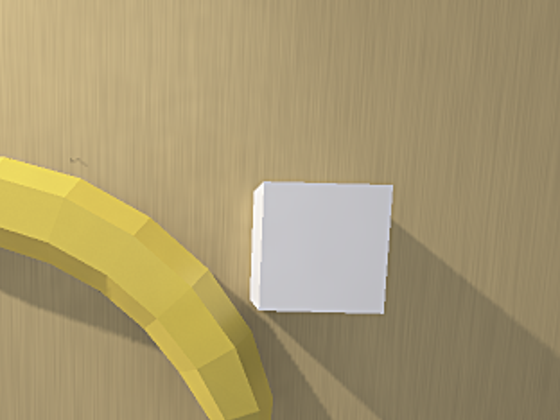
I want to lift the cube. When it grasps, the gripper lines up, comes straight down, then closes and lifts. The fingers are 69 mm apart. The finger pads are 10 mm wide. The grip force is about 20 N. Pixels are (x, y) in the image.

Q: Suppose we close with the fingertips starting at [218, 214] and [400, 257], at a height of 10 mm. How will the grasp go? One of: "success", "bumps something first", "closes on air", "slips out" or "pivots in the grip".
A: success
